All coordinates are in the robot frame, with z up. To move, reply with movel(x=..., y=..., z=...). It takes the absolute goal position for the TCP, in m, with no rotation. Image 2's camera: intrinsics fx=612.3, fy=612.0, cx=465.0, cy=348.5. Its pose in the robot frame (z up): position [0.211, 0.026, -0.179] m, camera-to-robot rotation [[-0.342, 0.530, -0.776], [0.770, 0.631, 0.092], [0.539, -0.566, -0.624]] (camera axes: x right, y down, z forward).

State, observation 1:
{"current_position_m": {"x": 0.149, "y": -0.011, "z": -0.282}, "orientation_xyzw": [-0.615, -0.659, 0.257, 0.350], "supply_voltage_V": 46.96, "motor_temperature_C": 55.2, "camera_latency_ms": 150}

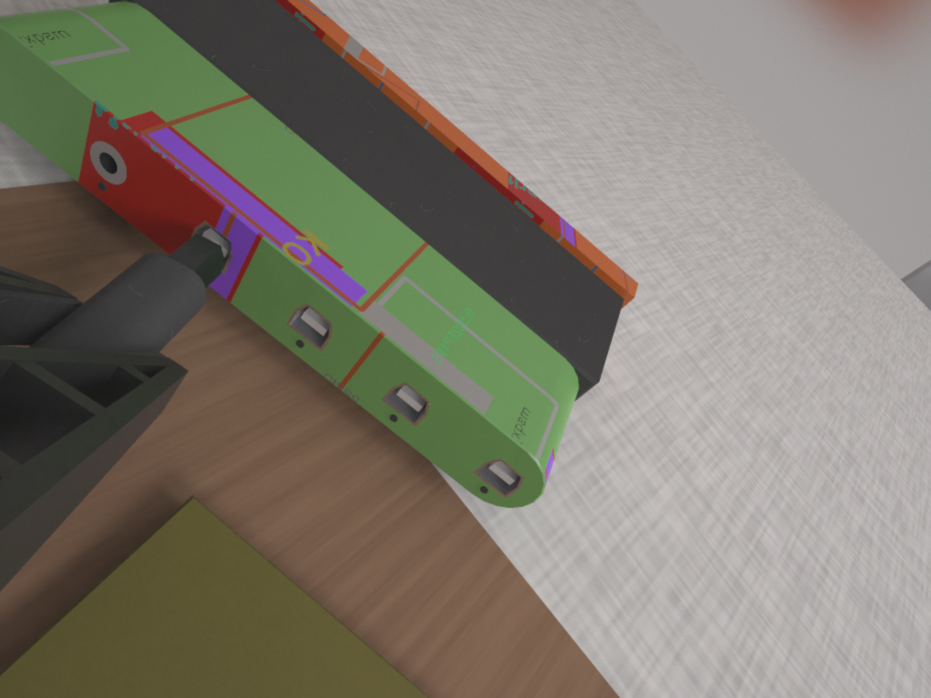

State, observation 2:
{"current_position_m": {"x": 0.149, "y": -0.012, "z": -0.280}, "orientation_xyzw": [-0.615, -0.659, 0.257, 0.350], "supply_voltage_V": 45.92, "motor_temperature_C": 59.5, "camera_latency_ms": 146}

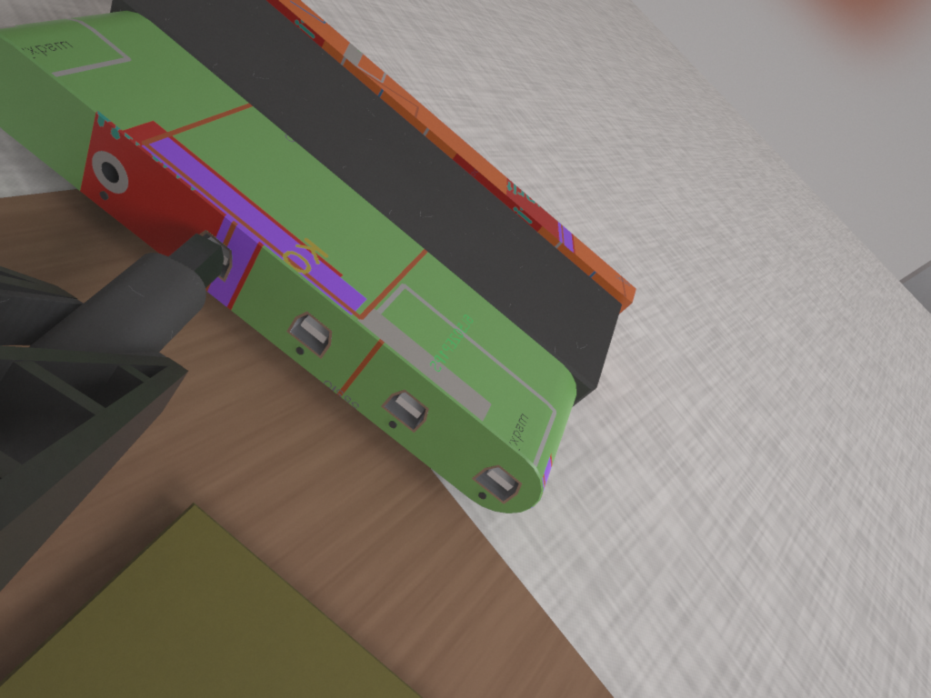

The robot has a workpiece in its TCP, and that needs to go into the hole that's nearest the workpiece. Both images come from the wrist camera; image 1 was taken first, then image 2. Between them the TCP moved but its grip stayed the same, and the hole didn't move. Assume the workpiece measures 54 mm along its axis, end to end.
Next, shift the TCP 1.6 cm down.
movel(x=0.149, y=-0.012, z=-0.296)
